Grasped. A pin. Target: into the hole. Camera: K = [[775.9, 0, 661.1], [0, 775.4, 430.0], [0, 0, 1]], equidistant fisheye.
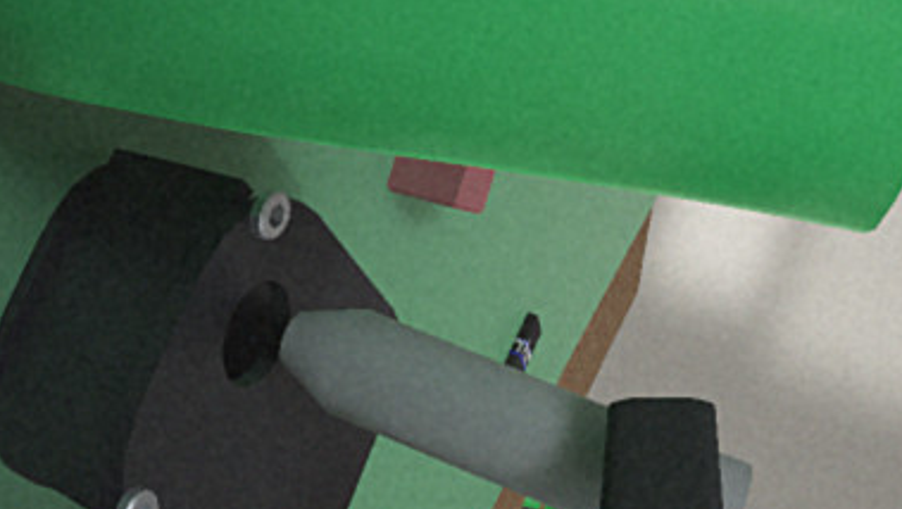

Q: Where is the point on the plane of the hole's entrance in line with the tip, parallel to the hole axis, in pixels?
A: (261, 325)
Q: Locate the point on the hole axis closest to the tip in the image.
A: (291, 347)
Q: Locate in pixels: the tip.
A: (295, 338)
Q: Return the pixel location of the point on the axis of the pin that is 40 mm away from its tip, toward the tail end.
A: (596, 463)
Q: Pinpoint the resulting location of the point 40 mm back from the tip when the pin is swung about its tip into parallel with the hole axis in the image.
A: (599, 447)
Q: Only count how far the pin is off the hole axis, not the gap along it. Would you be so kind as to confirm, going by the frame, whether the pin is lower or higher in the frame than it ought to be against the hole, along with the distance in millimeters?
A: Higher, 1.2 mm
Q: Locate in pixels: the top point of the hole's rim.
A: (277, 282)
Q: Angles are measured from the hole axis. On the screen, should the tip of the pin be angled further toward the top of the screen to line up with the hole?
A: No
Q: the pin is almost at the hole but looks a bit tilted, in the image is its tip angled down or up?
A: its tip is angled up.
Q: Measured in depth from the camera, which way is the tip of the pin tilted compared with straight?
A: Toward the camera
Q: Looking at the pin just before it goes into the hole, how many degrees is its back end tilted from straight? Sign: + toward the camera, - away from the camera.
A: -7.2°
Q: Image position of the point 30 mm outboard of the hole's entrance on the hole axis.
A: (466, 411)
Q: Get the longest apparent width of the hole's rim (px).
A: 111 px
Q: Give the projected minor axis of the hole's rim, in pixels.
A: 60 px
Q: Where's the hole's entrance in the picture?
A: (257, 334)
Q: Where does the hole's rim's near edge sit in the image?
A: (228, 323)
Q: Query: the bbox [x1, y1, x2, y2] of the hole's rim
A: [222, 280, 289, 387]
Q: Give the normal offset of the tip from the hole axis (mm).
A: 1.2 mm
